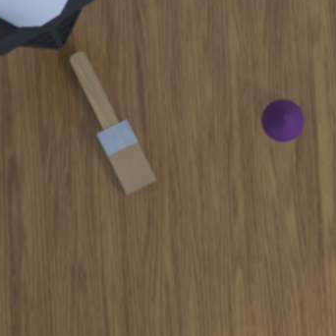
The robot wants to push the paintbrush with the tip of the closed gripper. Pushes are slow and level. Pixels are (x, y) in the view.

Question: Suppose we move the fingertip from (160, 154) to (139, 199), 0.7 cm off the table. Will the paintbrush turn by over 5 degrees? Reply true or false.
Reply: true
